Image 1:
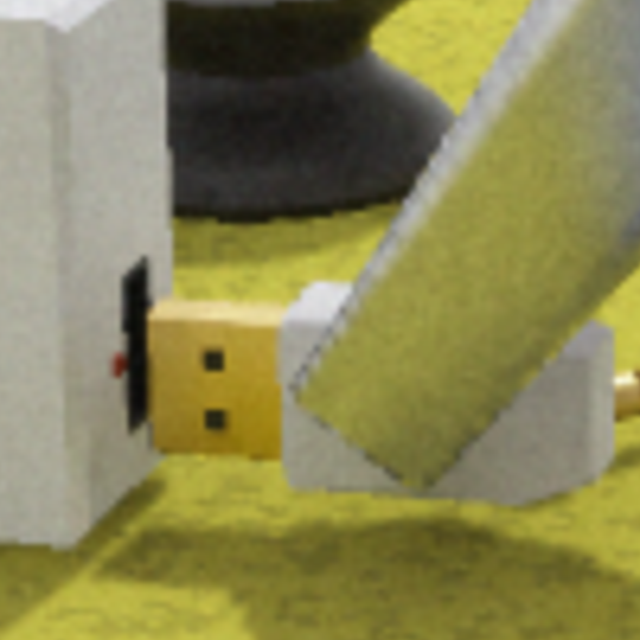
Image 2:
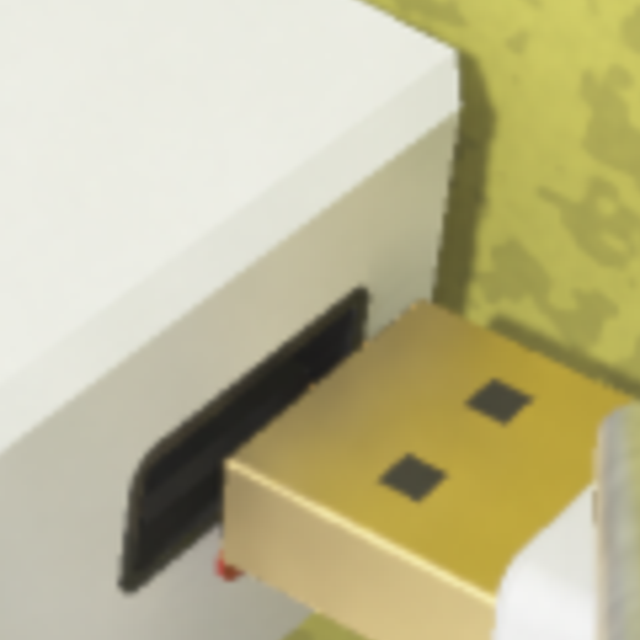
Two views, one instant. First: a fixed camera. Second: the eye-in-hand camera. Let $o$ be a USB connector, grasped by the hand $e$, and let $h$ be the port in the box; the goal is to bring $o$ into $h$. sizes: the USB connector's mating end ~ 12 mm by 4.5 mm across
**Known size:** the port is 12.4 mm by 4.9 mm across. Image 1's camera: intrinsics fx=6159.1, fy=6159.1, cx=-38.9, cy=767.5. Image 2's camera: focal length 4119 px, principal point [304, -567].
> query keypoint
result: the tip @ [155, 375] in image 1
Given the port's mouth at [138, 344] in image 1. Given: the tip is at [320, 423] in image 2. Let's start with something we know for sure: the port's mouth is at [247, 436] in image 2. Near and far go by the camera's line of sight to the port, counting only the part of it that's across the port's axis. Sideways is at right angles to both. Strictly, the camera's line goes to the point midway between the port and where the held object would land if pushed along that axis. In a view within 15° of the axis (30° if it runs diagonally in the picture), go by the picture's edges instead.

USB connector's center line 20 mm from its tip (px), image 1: [391, 391]
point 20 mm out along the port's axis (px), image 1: [370, 364]
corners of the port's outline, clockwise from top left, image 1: [124, 282], [146, 263], [152, 406], [131, 426]
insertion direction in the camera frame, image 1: [-0.92, -0.11, 0.37]
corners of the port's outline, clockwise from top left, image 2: [144, 468], [357, 301], [342, 407], [131, 578]
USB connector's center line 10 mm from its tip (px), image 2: [555, 543]
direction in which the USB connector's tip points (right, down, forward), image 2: [-0.81, -0.29, 0.52]
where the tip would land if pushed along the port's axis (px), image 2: [288, 405]
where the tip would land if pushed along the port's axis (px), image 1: [139, 373]
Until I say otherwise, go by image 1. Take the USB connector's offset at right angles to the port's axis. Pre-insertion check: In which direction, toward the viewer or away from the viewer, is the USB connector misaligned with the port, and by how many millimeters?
Away from the viewer, 0.8 mm
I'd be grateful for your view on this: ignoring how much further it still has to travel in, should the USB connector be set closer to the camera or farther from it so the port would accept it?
closer
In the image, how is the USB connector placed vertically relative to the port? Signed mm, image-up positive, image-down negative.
-2.3 mm
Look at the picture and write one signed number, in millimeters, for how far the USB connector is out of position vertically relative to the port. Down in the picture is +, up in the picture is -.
+2.3 mm
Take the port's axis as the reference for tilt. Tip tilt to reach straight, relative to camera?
3.2° away from the camera.
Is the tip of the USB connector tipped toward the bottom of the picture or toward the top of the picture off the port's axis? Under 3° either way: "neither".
neither
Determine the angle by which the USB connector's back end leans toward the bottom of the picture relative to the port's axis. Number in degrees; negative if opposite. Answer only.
-1.1
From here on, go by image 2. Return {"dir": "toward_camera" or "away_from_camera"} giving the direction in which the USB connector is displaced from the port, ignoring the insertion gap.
{"dir": "away_from_camera"}
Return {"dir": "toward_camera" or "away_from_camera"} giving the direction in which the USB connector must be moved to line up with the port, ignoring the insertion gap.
{"dir": "toward_camera"}
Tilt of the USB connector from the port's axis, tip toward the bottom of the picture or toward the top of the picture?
down
